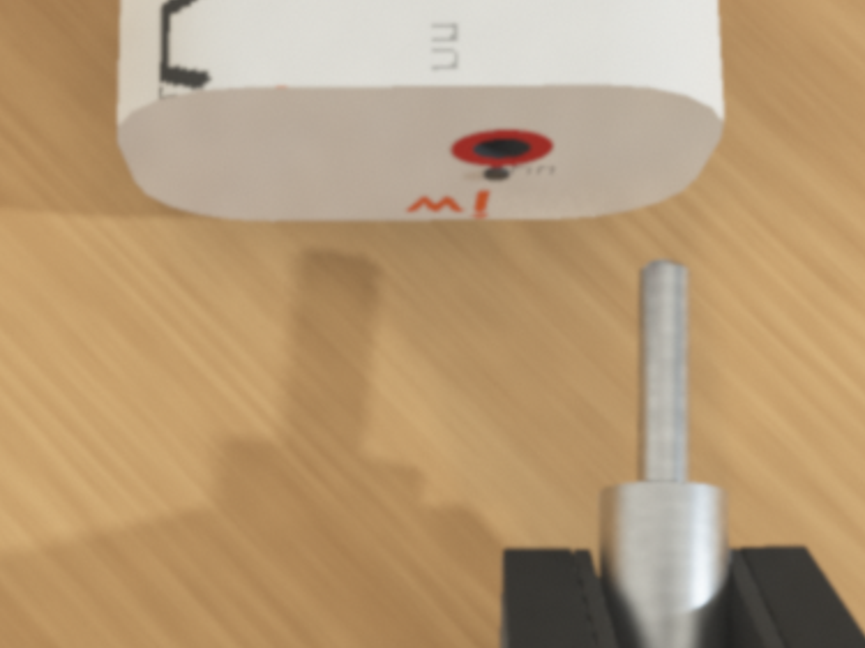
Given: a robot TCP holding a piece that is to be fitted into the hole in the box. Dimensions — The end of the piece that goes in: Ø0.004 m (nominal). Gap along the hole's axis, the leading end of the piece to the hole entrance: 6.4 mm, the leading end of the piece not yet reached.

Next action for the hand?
Swing the piece's back end 3 degrees right, pivoting on its tip. Move the piece 11.8 mm left and 10.5 mm toward the camera. Then slide it straight in.
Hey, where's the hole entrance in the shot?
(501, 148)
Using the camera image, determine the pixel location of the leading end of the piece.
(664, 264)
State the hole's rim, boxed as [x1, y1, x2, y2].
[472, 137, 531, 158]
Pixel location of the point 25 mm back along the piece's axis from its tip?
(663, 585)
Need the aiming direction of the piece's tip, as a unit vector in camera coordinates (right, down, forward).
[0.05, -0.98, 0.21]
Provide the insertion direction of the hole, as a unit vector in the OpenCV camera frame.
[-0.01, -0.98, 0.19]
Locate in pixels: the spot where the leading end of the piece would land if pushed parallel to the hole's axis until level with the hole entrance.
(660, 186)
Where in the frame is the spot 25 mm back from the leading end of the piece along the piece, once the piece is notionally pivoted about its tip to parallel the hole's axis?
(679, 586)
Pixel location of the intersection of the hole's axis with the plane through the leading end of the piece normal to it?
(503, 232)
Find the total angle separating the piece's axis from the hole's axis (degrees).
3 degrees
